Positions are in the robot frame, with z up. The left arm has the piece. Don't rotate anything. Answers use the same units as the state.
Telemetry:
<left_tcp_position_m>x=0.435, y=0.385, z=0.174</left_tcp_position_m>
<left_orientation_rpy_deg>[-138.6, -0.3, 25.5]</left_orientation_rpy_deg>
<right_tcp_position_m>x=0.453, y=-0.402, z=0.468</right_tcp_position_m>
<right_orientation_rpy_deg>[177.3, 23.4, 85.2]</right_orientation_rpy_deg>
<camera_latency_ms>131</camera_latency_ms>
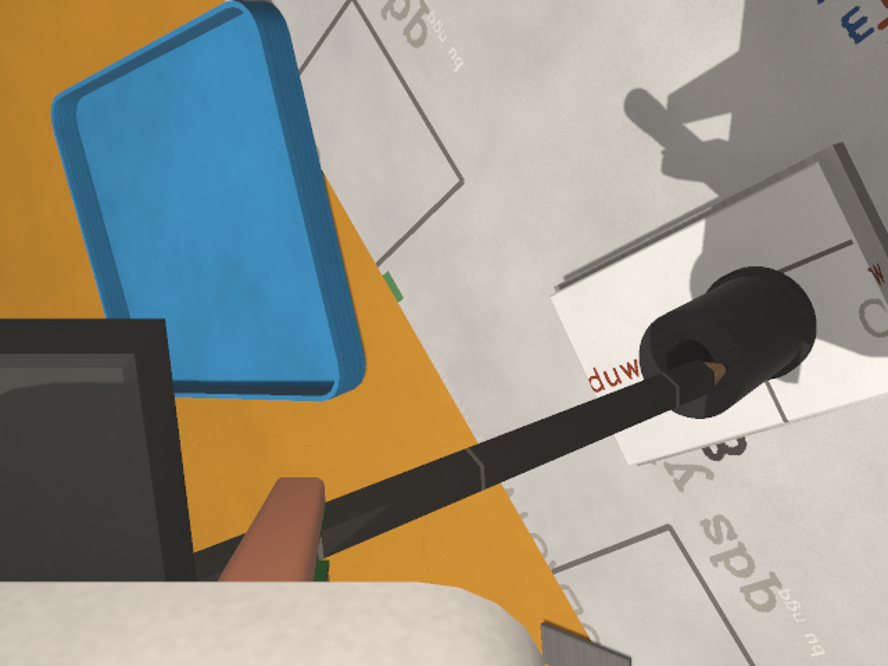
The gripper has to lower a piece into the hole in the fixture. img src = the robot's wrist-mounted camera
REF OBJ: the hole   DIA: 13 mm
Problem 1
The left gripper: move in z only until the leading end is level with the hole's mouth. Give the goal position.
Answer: x=0.435, y=0.385, z=0.165
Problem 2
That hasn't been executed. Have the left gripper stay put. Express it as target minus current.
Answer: x=0.000, y=0.000, z=0.000
